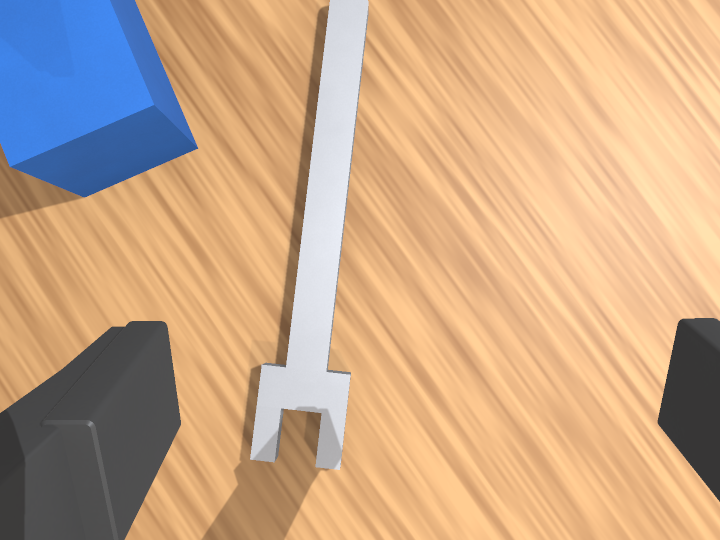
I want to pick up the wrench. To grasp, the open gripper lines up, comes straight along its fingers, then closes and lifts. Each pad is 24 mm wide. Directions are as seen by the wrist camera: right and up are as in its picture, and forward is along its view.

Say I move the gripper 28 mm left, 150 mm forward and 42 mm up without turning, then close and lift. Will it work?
Yes.

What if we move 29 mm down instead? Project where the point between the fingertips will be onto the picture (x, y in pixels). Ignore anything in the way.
[419, 509]

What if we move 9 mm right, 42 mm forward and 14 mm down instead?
[435, 395]
